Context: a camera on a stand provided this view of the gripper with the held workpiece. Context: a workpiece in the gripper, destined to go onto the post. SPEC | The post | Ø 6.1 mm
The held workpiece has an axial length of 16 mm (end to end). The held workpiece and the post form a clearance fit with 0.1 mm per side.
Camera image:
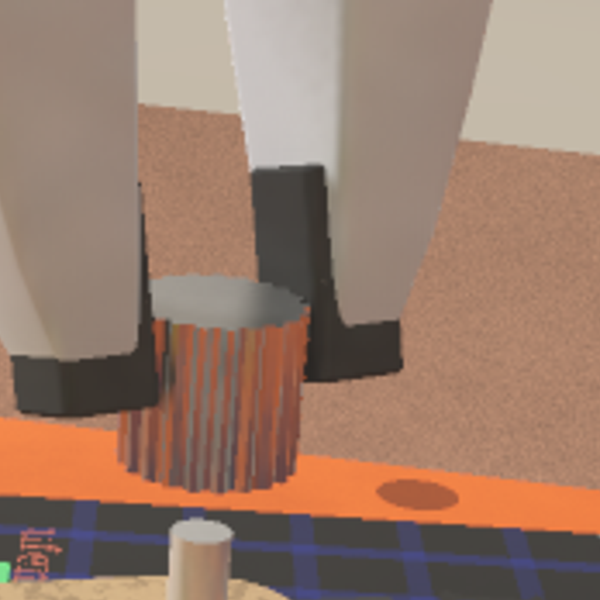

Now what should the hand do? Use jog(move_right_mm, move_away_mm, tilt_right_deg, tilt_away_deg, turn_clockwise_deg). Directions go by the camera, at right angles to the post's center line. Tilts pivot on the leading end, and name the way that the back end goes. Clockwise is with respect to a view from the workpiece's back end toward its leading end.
jog(0.0, 0.0, 0, 0, 0)
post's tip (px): (201, 531)
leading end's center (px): (206, 460)
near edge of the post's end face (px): (200, 543)
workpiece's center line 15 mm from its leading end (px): (216, 310)
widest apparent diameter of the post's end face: 61 px
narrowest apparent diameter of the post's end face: 23 px
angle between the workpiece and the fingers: 16°
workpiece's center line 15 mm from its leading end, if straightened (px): (216, 310)
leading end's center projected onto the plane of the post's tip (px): (201, 531)
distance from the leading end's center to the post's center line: 0 mm
